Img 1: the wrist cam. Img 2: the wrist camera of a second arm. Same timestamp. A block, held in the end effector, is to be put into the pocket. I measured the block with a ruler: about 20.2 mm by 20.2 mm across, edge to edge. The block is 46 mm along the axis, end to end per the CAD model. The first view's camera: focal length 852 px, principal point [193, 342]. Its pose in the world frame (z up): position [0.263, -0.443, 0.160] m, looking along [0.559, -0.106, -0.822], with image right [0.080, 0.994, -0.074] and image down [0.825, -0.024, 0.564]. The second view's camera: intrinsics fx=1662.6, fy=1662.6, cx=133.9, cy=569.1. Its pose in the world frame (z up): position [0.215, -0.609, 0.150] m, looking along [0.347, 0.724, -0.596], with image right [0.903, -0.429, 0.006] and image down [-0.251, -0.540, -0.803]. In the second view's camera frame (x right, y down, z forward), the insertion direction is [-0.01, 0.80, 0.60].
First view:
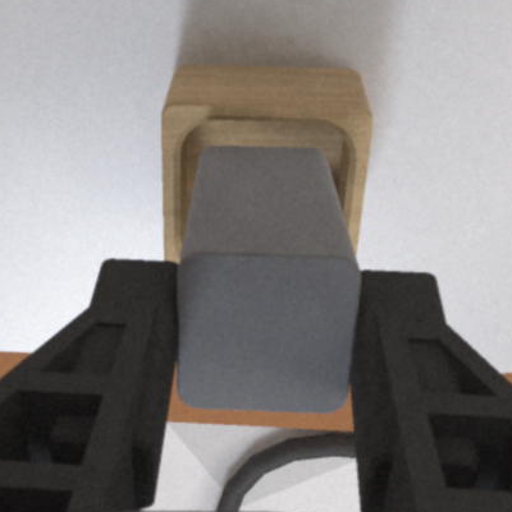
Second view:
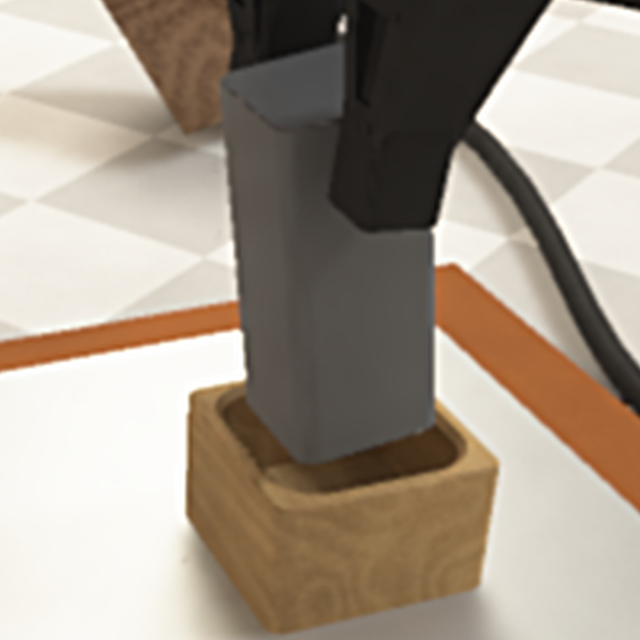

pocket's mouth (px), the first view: [262, 203]
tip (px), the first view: [260, 207]
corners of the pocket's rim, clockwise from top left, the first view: [179, 121], [354, 126], [336, 277], [180, 271]
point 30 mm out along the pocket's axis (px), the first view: [260, 298]
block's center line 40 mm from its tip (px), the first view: [264, 314]
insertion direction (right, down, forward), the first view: [0.07, -0.56, 0.82]
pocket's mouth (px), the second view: [339, 425]
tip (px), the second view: [339, 411]
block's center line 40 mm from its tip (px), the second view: [326, 131]
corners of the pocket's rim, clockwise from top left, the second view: [208, 395], [381, 362], [476, 457], [290, 497]
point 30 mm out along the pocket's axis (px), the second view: [358, 220]
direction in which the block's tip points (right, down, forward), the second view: [0.11, 0.78, 0.62]
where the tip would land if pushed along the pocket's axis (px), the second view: [337, 427]
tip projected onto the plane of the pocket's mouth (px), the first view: [260, 201]

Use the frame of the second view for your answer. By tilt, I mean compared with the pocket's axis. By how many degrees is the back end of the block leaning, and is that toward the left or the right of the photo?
7°, toward the left.

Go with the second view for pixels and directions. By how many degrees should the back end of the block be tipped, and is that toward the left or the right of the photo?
7°, toward the right.

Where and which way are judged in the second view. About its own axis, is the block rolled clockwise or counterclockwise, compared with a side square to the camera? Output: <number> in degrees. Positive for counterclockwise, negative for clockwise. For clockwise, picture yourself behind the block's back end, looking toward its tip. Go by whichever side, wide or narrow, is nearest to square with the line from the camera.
25

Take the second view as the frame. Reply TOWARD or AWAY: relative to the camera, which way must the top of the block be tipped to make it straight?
AWAY

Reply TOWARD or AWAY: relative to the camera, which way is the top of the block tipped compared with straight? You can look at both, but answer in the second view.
TOWARD
